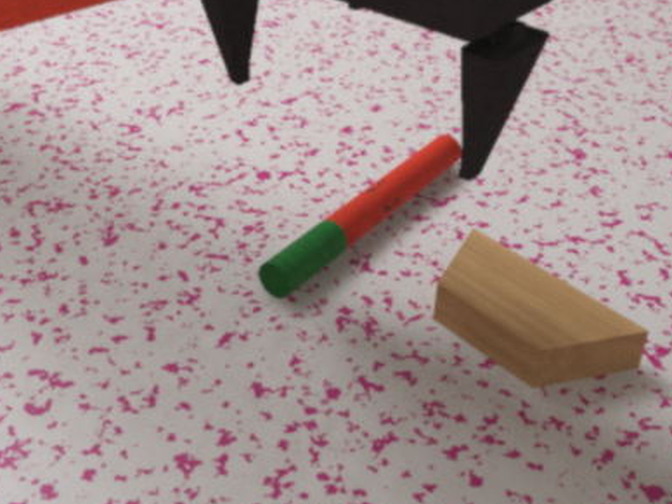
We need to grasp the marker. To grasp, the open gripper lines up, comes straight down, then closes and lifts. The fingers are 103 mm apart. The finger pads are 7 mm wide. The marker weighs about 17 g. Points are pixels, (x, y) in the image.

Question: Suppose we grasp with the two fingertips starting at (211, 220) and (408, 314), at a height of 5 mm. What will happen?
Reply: It's held firmly, and lifts cleanly.
